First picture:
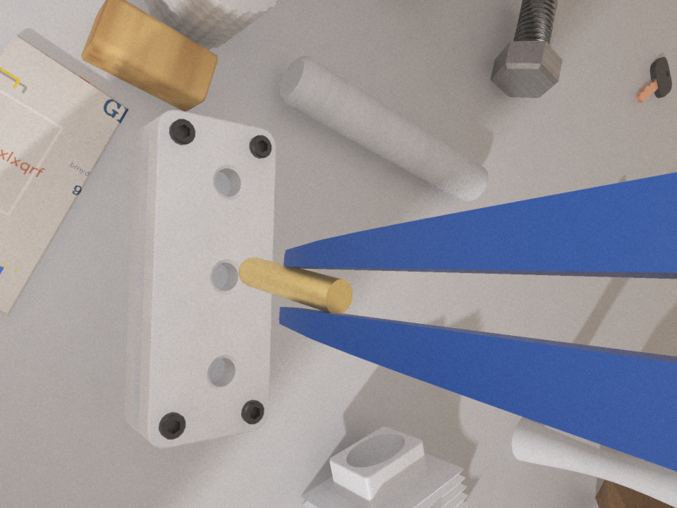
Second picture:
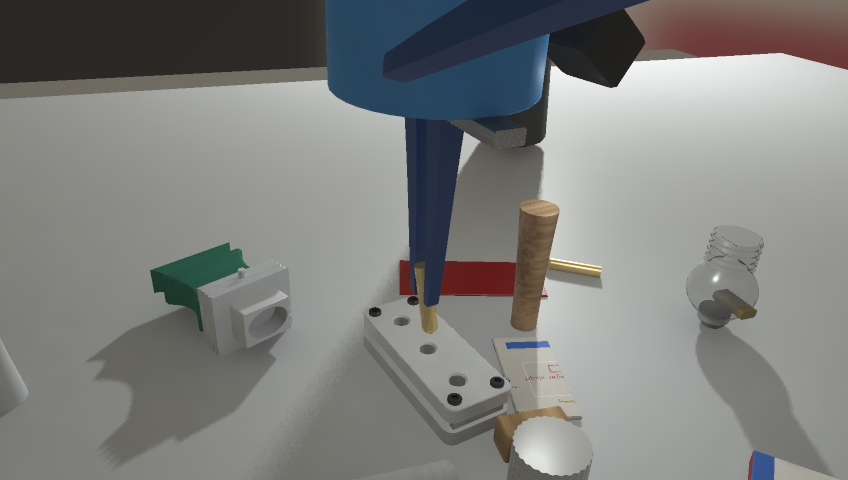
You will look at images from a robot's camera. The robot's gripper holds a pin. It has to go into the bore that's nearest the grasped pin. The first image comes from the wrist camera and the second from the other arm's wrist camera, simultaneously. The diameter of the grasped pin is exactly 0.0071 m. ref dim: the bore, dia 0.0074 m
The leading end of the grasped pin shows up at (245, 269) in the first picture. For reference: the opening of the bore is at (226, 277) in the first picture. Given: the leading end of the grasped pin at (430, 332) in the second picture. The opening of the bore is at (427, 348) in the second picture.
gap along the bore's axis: 10 mm
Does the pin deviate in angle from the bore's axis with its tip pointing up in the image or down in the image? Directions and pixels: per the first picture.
up
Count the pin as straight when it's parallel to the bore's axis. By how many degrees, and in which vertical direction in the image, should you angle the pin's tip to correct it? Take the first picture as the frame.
8° down
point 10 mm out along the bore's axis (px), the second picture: (428, 330)
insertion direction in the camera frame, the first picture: [-0.61, 0.01, 0.79]
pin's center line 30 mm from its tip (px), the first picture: (327, 293)
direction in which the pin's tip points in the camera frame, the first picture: [-0.67, -0.13, 0.73]
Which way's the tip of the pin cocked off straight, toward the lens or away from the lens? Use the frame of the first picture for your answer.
Toward
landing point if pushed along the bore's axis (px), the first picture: (227, 269)
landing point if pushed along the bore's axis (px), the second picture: (429, 350)
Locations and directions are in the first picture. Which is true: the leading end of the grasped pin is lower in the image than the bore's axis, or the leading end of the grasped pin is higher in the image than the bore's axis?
higher
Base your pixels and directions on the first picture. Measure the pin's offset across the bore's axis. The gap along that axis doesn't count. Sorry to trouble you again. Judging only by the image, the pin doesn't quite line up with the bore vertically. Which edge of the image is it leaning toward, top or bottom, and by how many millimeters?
Top, 2 mm
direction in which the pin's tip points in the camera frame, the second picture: [0.10, 0.91, 0.40]
